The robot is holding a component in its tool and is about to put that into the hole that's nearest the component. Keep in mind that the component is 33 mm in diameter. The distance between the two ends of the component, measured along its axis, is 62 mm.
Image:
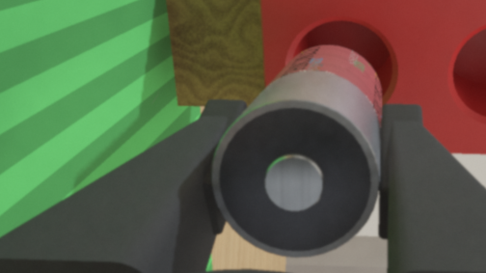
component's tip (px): (329, 96)
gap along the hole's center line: 19.9 mm
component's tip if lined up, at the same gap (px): (336, 94)
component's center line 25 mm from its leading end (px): (318, 122)
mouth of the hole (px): (341, 71)
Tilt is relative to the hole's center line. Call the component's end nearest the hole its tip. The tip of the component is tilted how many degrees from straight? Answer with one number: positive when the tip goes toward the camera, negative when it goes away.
-8°
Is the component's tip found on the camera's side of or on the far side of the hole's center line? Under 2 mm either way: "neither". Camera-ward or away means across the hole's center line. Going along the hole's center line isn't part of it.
neither
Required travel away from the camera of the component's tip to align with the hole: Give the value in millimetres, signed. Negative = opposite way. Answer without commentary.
-1.5
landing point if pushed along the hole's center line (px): (335, 73)
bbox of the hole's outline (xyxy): [291, 22, 392, 117]
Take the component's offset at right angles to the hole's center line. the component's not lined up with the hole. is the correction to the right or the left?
to the right
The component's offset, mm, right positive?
-1.8 mm
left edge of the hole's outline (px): (292, 58)
